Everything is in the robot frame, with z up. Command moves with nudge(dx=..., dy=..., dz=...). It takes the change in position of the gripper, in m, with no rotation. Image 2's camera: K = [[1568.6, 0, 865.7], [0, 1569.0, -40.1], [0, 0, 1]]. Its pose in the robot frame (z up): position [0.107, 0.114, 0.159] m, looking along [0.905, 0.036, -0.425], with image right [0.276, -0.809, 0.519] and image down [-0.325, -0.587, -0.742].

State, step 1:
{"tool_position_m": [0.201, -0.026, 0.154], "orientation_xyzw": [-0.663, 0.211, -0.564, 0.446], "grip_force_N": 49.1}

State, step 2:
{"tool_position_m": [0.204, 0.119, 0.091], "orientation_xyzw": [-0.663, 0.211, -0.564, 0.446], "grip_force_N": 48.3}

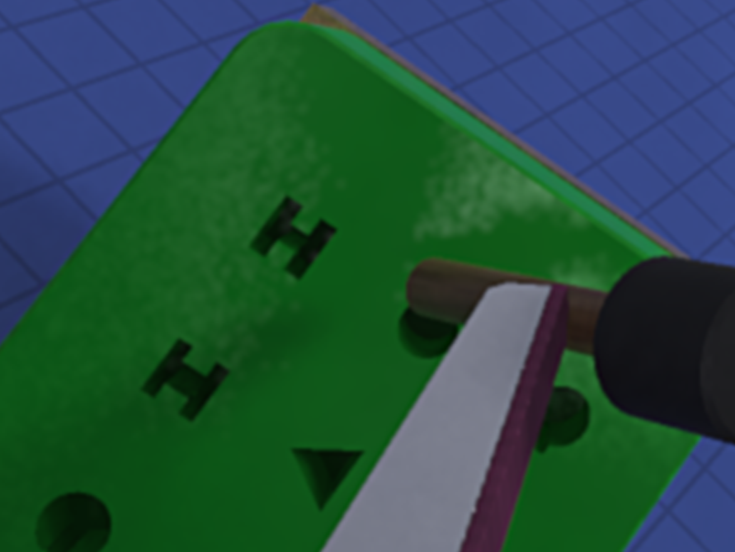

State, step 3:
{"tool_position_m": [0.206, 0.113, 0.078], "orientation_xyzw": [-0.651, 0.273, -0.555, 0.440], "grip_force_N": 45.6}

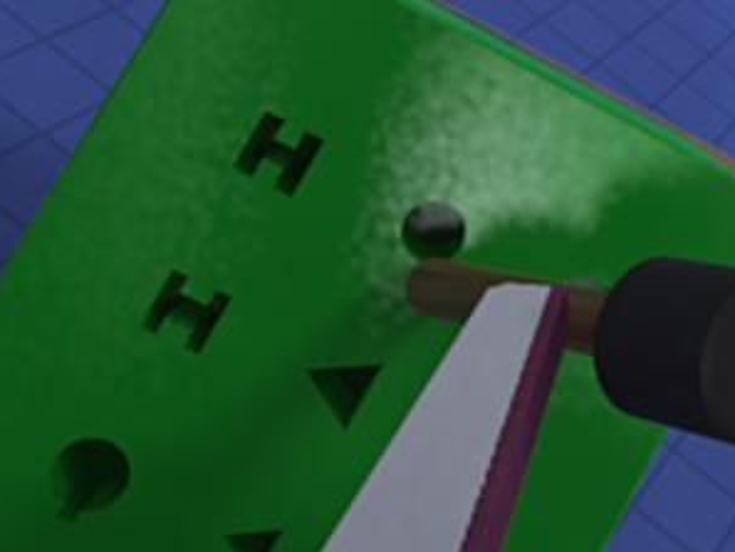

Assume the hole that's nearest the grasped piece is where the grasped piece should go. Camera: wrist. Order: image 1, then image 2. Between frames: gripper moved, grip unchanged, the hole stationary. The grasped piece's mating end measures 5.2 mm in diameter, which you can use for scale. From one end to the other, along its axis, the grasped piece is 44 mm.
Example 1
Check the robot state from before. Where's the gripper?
[0.206, 0.113, 0.078]
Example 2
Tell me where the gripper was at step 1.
[0.201, -0.026, 0.154]
